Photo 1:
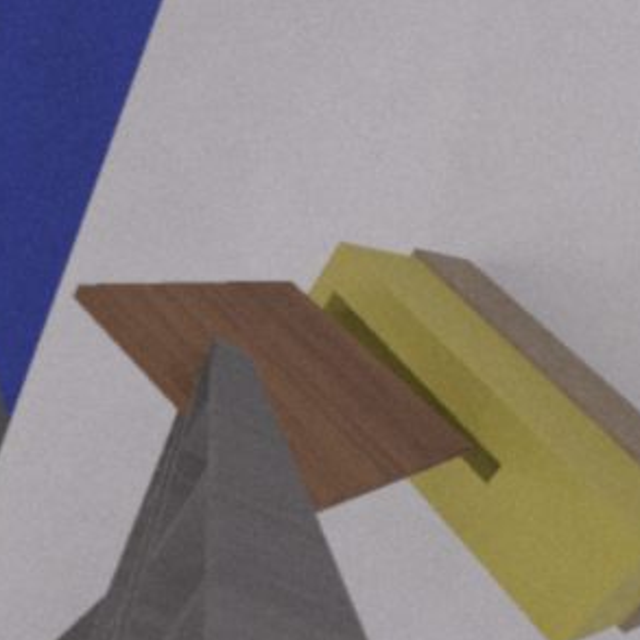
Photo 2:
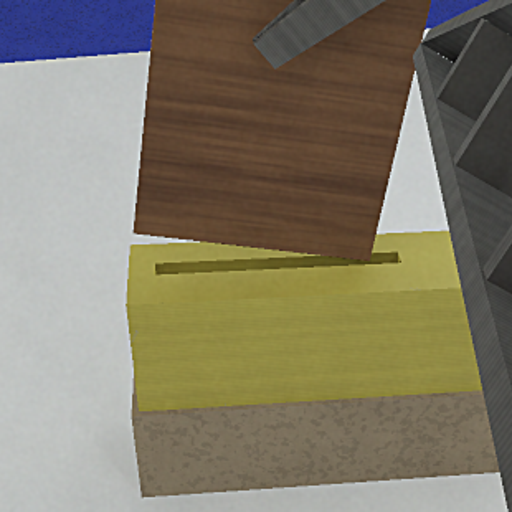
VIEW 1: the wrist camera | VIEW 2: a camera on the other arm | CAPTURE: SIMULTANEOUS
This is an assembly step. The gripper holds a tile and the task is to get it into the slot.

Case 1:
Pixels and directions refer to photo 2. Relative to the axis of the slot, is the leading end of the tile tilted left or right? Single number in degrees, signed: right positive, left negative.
-10

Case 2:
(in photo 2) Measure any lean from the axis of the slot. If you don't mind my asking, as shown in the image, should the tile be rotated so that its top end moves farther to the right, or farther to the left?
Its top end should move 10° farther to the left.

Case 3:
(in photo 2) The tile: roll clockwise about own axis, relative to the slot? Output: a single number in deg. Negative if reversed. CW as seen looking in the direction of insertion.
0

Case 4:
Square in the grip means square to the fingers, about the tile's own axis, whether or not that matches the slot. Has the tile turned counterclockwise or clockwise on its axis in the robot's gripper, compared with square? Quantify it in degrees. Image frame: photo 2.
0°

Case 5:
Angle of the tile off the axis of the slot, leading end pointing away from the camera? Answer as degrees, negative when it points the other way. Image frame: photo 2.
0

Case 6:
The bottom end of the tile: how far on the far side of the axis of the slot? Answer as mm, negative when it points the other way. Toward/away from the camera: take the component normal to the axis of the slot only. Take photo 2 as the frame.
-0.4
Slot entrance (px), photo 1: (404, 380)
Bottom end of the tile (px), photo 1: (373, 362)
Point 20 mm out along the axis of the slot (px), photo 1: (336, 377)
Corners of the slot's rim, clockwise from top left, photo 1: (334, 290), (502, 465), (486, 485), (322, 308)
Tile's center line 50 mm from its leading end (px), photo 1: (198, 392)
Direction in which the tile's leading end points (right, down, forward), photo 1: [0.55, -0.07, 0.83]
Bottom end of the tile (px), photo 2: (253, 245)
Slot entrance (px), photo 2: (278, 263)
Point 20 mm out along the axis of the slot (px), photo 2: (276, 175)
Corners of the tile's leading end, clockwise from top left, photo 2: (133, 228), (368, 255), (369, 261), (132, 234)
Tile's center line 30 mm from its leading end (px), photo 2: (276, 108)
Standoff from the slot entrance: 4.6 mm
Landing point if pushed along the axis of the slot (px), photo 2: (254, 264)
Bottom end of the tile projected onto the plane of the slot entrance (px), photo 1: (388, 363)

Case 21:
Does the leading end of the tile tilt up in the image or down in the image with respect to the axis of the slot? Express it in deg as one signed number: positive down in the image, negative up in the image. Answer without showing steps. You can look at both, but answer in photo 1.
-7

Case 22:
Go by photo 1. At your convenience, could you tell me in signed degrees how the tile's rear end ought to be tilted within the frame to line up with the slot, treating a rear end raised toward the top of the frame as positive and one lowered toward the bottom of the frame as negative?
+7°
